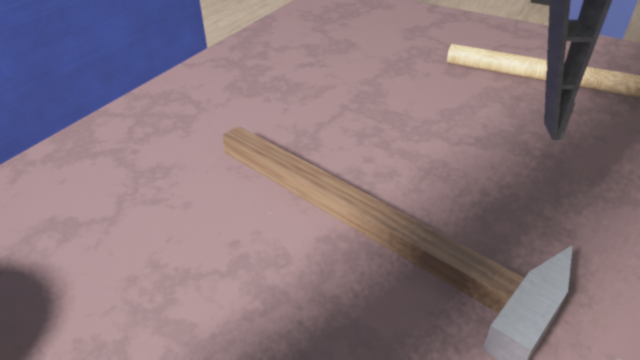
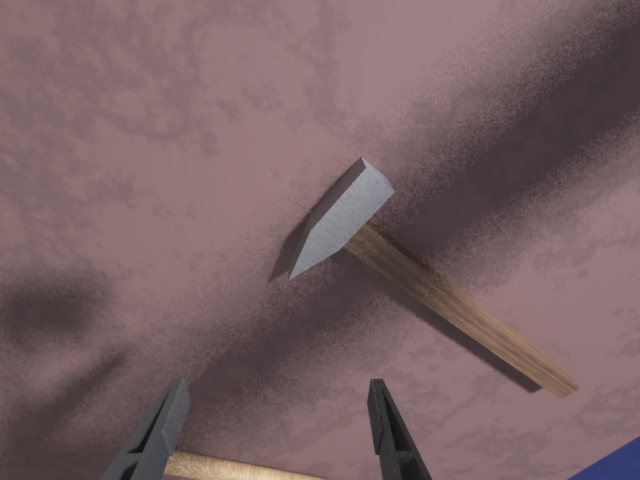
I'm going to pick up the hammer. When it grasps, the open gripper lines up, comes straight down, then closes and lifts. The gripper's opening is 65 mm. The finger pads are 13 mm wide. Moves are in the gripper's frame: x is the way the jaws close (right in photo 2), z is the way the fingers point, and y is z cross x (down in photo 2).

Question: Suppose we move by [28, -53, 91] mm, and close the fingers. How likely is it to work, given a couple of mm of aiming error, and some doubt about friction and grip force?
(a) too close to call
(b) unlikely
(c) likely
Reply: a
